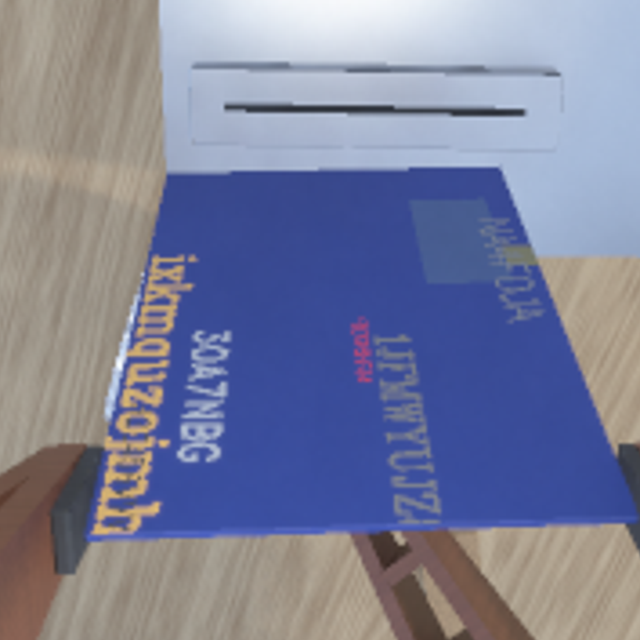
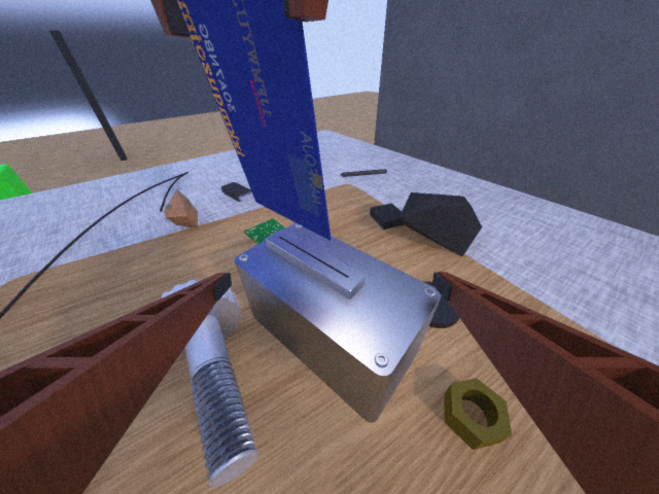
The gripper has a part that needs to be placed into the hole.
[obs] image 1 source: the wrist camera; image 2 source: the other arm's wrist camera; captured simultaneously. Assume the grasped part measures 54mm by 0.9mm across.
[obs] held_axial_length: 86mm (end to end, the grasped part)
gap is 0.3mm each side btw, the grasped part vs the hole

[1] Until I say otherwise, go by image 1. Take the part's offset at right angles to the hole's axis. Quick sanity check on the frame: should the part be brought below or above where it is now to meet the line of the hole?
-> Above
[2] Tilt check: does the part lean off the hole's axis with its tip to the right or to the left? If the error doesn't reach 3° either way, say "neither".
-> neither
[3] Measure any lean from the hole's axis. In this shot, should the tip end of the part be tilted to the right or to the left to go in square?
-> It should be tilted to the right.
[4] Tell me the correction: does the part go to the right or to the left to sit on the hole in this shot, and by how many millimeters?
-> To the right, 7.4 millimeters
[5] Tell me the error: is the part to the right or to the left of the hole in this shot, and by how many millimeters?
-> To the left, 7.4 millimeters
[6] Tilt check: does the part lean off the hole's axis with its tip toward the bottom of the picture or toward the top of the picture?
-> Up
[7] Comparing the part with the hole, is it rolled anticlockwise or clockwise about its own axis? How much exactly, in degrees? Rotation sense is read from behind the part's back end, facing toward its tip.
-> Anticlockwise, 1°
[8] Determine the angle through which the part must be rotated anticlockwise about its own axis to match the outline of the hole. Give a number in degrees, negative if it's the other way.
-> -1
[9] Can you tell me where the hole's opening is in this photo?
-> (375, 110)
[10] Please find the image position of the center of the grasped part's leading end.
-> (334, 171)
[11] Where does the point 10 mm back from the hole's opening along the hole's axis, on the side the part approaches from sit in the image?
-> (377, 121)
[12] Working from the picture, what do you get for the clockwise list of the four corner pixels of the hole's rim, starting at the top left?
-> (229, 103), (522, 108), (521, 116), (229, 111)
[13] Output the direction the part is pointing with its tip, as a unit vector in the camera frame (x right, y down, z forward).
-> [-0.05, -0.52, 0.85]
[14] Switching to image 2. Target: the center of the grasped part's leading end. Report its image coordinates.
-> (289, 219)
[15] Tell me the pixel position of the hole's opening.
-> (310, 255)
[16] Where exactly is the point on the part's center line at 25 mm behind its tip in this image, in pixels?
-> (277, 176)
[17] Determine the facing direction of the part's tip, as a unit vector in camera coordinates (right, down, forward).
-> [0.10, 0.67, 0.74]
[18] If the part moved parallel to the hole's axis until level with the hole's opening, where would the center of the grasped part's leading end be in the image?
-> (294, 254)
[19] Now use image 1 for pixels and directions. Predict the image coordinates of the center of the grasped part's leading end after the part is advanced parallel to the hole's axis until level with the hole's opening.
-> (334, 139)
